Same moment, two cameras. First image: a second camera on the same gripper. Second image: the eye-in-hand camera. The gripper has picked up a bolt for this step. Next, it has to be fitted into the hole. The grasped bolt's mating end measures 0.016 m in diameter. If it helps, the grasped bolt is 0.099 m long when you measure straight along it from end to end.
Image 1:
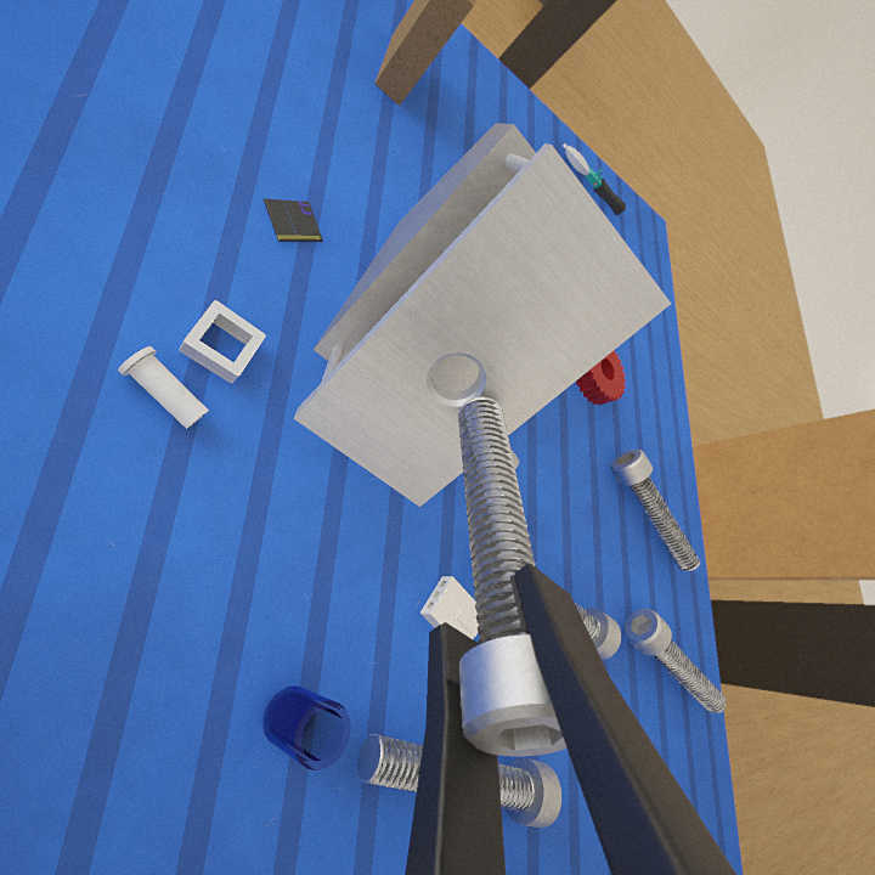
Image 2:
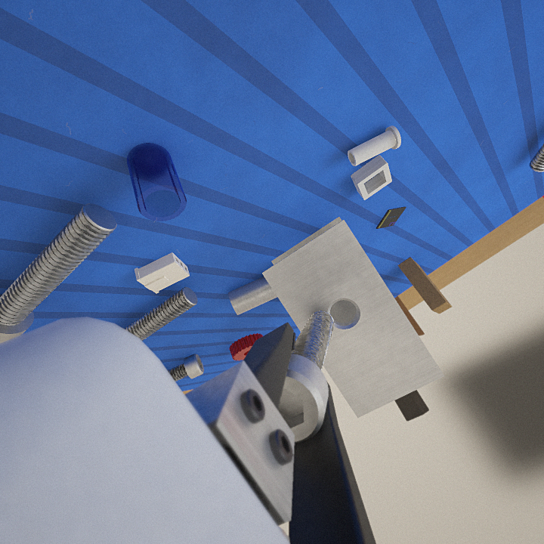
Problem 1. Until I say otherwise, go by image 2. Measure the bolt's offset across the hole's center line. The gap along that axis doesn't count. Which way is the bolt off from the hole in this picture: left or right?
left

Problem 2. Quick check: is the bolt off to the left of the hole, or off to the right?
It's off to the left.

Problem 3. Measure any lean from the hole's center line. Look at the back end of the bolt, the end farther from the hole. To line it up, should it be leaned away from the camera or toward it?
Away

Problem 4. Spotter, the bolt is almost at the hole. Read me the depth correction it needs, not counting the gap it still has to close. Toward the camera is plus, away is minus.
+4 mm

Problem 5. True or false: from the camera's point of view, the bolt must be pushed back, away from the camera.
False

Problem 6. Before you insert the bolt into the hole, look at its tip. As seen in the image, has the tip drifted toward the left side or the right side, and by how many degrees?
The right side, 7 degrees
